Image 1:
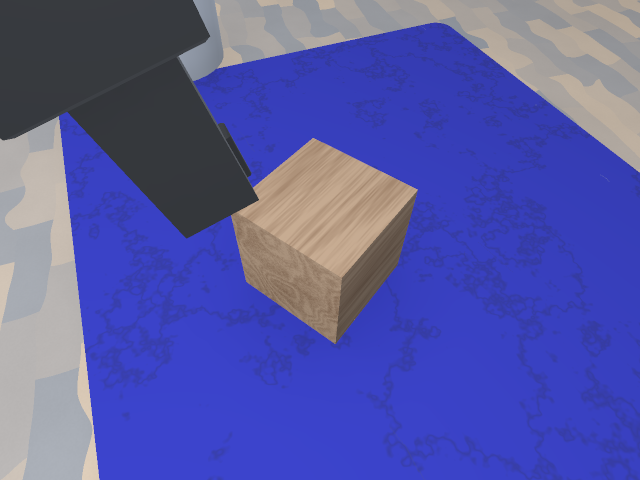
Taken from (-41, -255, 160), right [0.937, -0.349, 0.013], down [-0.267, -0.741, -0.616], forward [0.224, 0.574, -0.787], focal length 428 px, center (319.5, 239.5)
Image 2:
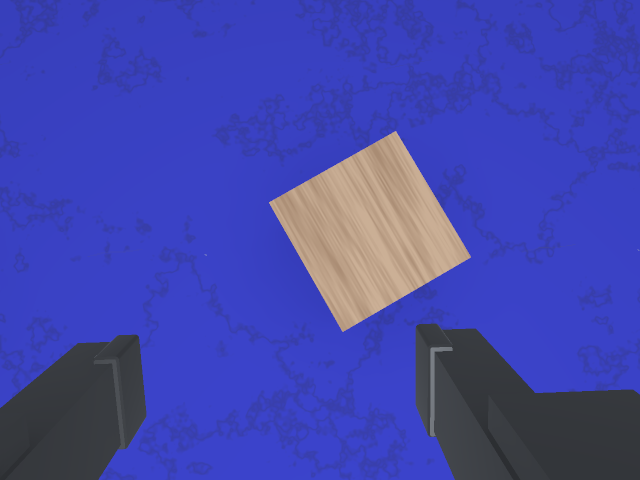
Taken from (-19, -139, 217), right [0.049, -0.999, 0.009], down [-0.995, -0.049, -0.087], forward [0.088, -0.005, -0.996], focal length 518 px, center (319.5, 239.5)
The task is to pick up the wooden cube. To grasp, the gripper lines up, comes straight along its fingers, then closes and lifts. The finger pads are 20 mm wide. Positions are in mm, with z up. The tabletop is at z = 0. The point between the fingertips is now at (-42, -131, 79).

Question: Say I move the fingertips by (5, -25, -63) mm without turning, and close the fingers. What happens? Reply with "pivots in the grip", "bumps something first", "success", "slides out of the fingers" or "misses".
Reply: slides out of the fingers
